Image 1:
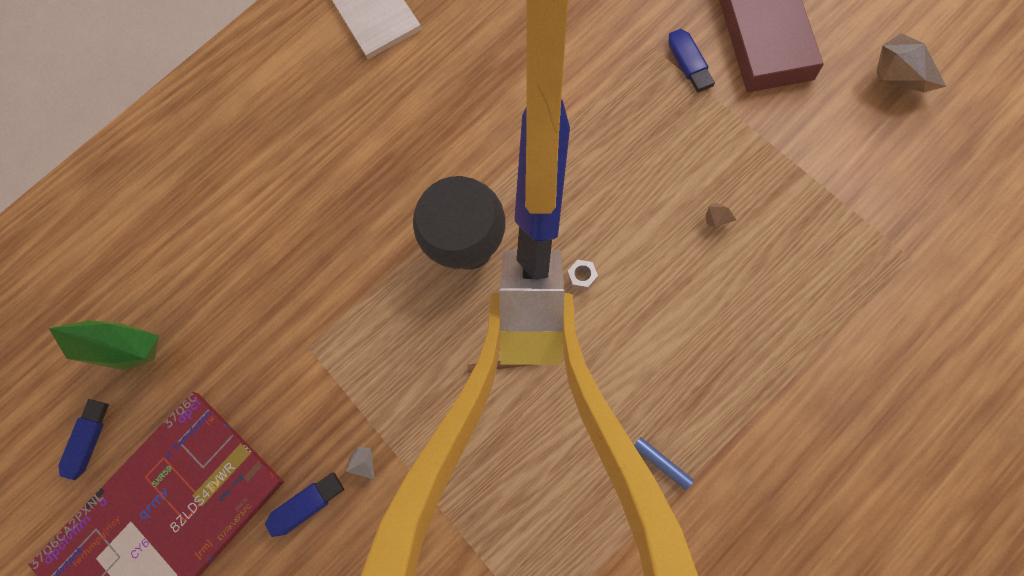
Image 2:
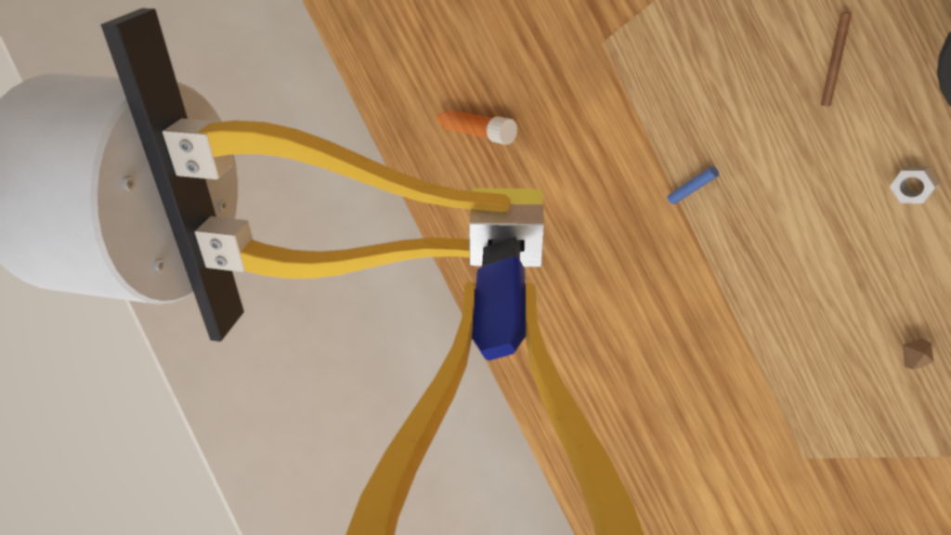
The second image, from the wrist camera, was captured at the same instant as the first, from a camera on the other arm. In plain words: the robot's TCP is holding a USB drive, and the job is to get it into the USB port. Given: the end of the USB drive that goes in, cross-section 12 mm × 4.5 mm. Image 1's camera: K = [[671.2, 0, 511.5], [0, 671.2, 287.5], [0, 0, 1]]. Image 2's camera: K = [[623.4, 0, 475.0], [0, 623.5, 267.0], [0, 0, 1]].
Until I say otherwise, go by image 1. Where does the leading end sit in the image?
(531, 269)
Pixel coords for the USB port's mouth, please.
(532, 268)
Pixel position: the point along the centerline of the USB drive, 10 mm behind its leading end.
(534, 236)
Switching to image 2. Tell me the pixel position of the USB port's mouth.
(506, 245)
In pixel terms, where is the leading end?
(501, 246)
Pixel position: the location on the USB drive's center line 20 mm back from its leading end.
(500, 286)
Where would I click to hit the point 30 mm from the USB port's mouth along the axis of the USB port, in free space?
(505, 302)
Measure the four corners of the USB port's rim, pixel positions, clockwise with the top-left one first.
(487, 239), (525, 239), (524, 252), (487, 251)
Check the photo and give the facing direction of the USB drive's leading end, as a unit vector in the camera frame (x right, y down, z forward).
[0.05, -0.64, 0.76]
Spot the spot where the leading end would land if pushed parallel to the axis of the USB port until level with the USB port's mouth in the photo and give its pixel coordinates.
(501, 245)
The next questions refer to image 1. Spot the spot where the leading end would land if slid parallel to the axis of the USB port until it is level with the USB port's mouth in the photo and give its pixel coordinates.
(531, 270)
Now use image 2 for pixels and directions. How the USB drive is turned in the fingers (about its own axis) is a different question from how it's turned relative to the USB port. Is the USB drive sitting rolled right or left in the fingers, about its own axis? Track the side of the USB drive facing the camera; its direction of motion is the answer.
left
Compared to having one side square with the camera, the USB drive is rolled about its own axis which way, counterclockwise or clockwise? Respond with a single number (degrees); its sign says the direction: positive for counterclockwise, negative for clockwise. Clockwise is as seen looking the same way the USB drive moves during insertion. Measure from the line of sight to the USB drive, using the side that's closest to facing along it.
25
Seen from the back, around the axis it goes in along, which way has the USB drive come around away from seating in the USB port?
Counterclockwise
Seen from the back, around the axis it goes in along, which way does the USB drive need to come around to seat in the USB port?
Clockwise
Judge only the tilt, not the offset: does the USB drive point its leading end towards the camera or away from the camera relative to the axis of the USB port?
towards
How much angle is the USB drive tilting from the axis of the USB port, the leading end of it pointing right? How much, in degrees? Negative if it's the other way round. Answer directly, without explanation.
1
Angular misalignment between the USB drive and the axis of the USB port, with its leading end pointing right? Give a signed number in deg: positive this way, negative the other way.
1
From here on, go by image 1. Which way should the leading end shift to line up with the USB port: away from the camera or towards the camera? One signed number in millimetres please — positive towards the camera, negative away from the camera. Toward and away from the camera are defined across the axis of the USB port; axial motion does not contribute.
-1.6
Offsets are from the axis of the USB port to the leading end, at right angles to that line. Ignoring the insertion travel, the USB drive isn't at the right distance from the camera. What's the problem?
It's too close to the camera.
